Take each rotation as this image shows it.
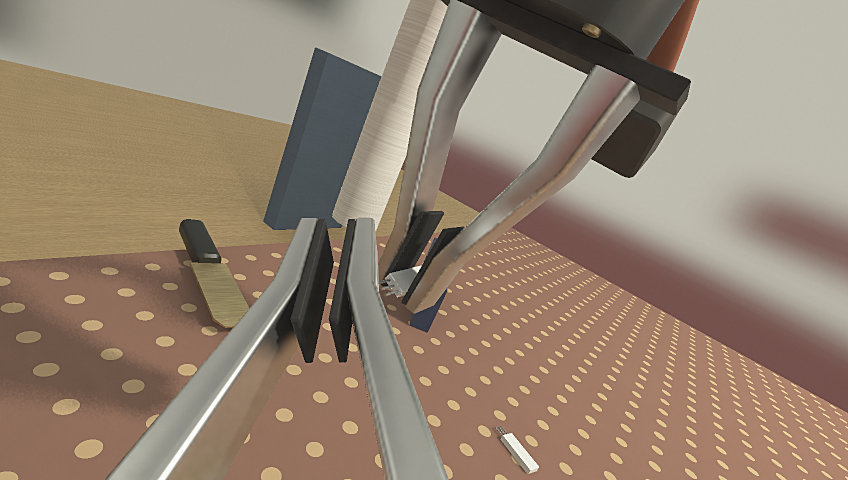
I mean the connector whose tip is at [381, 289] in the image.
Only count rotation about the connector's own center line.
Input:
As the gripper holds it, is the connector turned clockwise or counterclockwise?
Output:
clockwise
